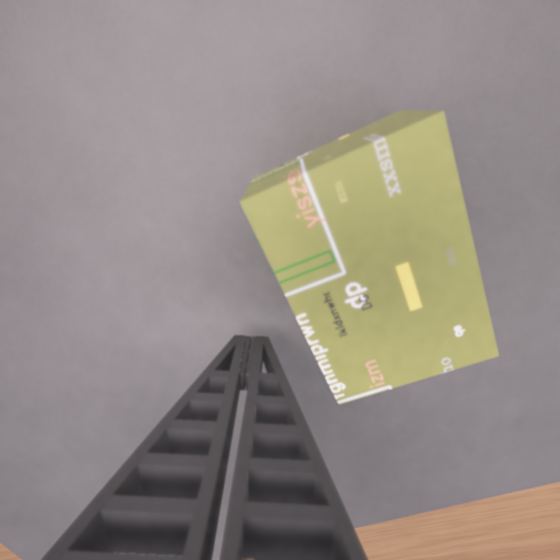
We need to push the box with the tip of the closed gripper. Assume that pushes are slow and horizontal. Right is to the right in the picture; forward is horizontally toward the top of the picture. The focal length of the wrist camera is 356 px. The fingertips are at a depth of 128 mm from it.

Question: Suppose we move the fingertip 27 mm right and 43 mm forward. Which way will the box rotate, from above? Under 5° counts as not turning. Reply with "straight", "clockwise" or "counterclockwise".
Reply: clockwise
